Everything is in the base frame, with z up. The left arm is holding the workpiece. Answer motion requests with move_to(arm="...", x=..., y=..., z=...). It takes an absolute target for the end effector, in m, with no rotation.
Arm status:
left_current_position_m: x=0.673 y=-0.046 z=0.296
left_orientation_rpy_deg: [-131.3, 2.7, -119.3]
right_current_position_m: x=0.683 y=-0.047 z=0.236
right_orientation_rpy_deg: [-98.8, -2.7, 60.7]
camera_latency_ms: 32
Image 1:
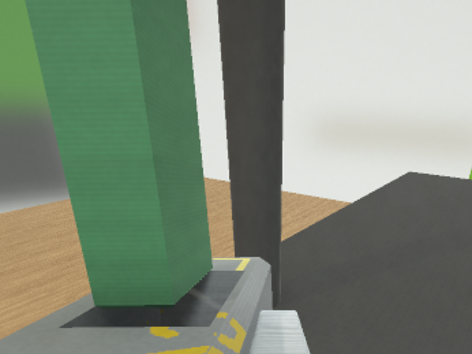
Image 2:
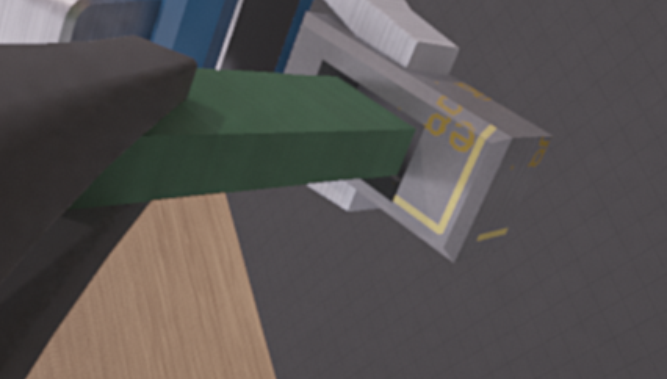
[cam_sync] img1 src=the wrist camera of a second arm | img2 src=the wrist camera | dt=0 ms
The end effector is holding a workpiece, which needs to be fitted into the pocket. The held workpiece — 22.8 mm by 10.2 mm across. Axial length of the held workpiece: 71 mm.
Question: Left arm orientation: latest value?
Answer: [-131.3, 2.7, -119.3]
